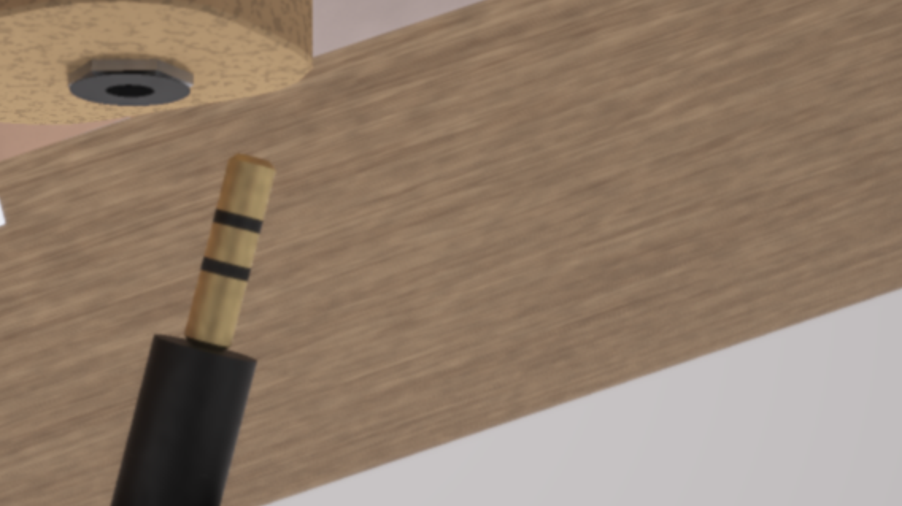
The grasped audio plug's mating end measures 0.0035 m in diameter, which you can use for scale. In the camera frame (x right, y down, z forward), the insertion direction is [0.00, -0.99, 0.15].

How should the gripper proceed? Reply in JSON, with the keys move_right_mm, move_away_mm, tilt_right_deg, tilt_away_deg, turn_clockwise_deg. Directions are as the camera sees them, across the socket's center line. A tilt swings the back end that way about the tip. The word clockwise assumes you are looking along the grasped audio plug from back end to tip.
{"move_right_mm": -9.2, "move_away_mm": 7.8, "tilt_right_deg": 14, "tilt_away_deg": -10, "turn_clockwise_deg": 0}
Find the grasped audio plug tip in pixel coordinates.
(254, 157)
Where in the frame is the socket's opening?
(130, 90)
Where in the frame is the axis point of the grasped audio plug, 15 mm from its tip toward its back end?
(202, 360)
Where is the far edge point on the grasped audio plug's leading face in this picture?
(254, 158)
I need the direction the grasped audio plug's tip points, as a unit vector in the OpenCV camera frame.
[0.25, -0.97, -0.02]
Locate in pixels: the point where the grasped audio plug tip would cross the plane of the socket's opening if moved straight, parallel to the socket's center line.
(253, 62)
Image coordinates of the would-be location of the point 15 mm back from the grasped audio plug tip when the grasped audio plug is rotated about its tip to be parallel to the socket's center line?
(254, 367)
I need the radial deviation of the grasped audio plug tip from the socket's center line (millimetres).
12.0
